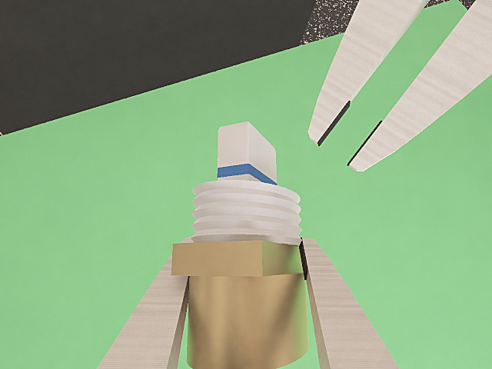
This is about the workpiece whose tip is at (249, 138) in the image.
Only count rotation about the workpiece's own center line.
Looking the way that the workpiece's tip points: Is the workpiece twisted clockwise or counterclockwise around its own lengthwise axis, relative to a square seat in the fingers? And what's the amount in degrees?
23 degrees counterclockwise
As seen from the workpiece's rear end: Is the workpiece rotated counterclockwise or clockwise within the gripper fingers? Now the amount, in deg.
23 degrees counterclockwise
